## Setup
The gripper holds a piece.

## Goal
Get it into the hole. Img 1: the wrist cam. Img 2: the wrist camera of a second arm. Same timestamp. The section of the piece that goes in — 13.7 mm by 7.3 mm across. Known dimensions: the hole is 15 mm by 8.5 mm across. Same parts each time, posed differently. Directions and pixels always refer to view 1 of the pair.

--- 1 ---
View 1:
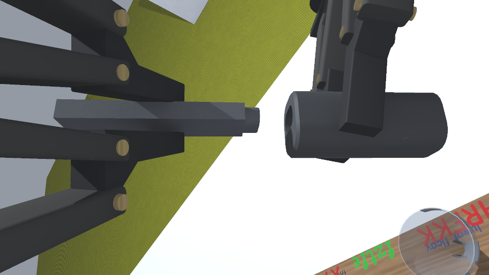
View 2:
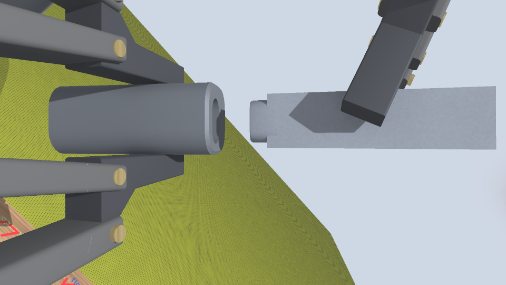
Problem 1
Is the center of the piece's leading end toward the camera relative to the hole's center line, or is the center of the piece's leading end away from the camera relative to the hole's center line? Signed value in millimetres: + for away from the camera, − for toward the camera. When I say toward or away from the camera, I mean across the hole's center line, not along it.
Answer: 0.1
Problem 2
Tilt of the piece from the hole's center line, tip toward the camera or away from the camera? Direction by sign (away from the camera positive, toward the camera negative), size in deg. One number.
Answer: 0
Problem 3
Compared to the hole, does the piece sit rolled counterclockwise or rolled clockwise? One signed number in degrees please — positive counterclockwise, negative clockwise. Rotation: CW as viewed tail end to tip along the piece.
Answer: 0
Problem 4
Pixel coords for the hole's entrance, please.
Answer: (288, 119)

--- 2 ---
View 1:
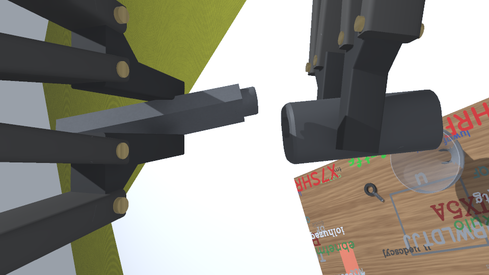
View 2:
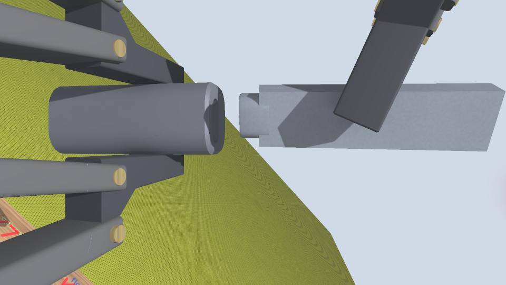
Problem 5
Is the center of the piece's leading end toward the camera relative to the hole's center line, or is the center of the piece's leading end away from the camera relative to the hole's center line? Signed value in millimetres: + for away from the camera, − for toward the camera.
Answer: -0.1
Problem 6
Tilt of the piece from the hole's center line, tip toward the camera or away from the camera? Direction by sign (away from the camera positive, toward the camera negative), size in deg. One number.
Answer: 0
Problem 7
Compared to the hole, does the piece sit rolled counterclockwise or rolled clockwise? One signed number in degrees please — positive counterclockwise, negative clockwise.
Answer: 27
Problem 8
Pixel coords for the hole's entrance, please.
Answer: (285, 127)

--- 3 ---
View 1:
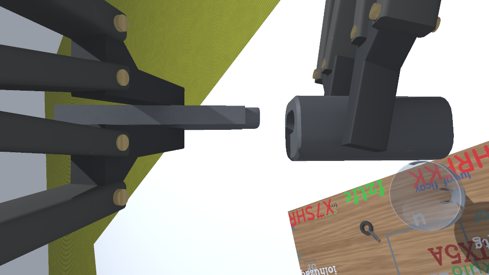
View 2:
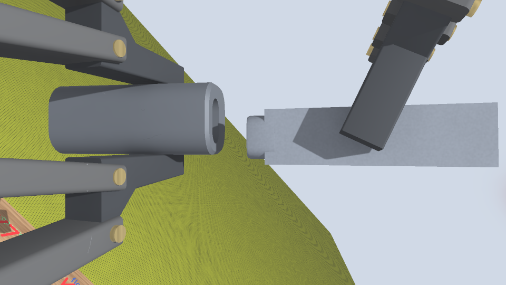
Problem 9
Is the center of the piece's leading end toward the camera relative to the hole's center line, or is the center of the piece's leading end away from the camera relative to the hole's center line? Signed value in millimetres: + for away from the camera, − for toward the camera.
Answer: 5.8
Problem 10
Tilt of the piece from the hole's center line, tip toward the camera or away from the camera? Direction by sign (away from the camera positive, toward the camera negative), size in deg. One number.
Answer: 0
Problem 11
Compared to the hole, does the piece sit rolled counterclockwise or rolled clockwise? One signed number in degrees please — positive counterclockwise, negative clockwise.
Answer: -1
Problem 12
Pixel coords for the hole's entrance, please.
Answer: (290, 122)

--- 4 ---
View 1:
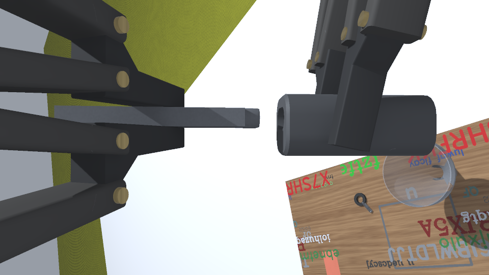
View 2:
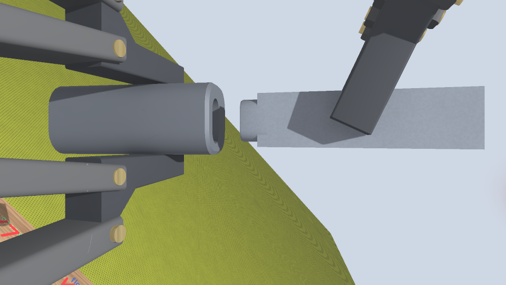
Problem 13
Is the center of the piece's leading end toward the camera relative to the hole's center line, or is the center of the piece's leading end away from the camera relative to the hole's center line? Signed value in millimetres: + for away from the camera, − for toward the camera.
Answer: 0.0
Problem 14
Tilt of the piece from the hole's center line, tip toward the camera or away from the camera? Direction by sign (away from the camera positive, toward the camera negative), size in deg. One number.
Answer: 0
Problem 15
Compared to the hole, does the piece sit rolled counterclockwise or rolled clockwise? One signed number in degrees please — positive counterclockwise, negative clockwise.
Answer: 0
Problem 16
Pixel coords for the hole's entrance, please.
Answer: (280, 118)
